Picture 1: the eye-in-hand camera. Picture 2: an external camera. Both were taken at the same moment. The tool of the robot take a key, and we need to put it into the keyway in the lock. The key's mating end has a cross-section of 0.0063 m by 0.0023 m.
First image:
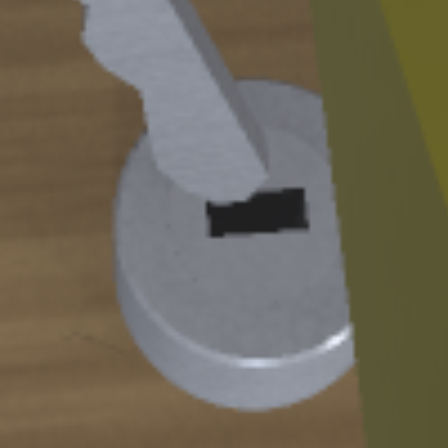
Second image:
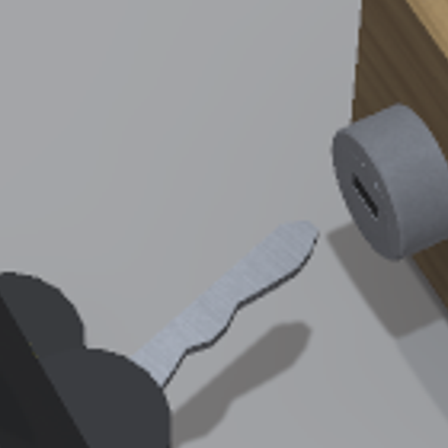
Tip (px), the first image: (231, 184)
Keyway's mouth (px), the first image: (256, 212)
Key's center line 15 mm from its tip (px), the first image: (165, 77)
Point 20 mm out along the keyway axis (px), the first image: (273, 84)
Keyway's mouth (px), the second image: (365, 196)
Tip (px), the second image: (313, 228)
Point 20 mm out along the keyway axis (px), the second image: (239, 252)
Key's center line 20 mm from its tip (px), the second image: (210, 319)
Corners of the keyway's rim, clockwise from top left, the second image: (353, 171), (378, 208), (377, 220), (352, 183)
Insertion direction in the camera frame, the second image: [0.88, -0.37, 0.31]
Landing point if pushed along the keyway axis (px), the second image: (374, 201)
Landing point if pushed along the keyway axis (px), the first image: (226, 241)
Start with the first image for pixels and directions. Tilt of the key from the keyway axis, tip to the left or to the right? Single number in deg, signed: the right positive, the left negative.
17
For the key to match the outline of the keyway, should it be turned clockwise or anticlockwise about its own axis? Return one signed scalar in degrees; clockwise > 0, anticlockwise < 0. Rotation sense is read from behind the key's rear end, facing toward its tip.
-4
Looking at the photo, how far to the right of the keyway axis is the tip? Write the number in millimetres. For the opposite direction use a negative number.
-1.9
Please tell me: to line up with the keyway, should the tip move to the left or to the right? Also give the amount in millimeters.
1.9 mm right
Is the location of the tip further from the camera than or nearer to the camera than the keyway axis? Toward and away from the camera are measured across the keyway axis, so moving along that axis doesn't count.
Nearer
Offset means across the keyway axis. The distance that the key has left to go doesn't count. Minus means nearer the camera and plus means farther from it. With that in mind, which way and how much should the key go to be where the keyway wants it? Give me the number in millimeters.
+2.3 mm
